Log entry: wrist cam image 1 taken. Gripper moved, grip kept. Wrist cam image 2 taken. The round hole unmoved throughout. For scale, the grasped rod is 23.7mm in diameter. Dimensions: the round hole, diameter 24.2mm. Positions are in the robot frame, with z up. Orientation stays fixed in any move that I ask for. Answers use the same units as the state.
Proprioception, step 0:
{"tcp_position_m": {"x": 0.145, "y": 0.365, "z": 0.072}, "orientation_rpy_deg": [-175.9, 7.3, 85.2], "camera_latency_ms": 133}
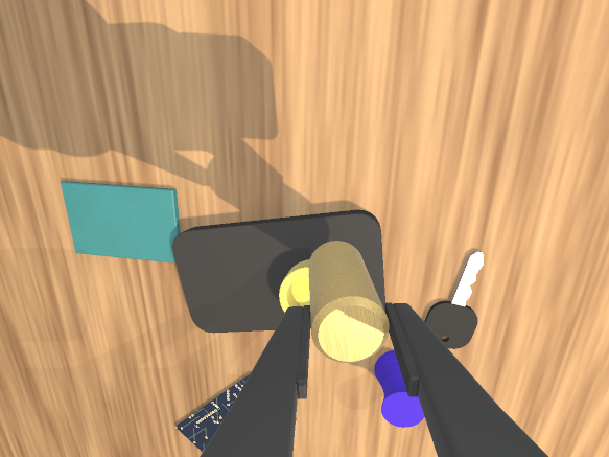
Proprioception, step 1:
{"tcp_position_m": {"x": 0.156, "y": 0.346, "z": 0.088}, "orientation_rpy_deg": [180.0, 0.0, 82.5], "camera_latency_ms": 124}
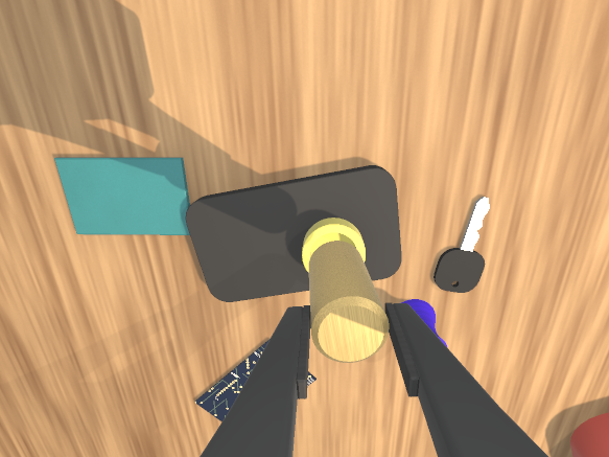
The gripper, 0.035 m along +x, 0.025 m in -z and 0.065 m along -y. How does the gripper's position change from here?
{"x": 0.035, "y": -0.065, "z": -0.025}

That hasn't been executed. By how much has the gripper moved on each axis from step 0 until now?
{"x": 0.011, "y": -0.019, "z": 0.016}
